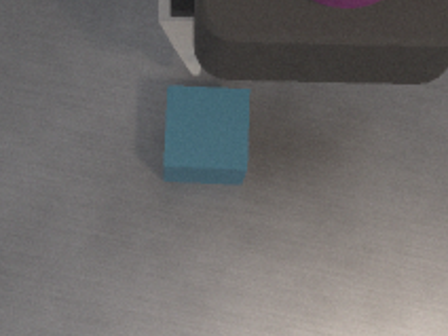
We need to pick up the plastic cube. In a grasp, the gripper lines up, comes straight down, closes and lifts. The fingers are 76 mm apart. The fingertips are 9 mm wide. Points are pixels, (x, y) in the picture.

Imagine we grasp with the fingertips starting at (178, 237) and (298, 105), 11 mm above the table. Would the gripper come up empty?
Yes.
